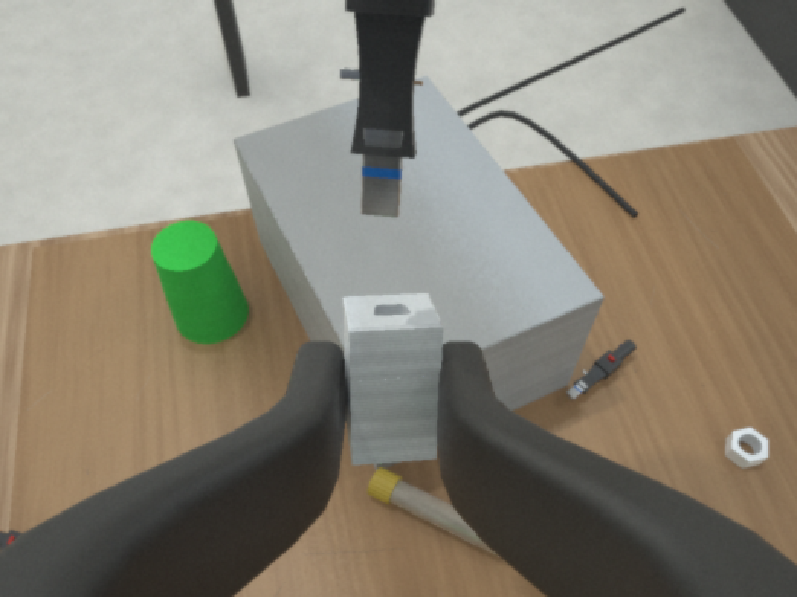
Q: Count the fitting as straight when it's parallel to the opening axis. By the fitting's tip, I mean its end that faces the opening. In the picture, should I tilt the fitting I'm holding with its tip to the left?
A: No
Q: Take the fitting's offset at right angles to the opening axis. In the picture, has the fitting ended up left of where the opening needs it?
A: Yes
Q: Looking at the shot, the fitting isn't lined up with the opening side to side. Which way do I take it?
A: Right
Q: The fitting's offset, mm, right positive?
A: -1.5 mm
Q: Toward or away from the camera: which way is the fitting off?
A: Toward the camera
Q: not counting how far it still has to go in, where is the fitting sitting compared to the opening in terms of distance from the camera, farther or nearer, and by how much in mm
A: nearer, 6.8 mm
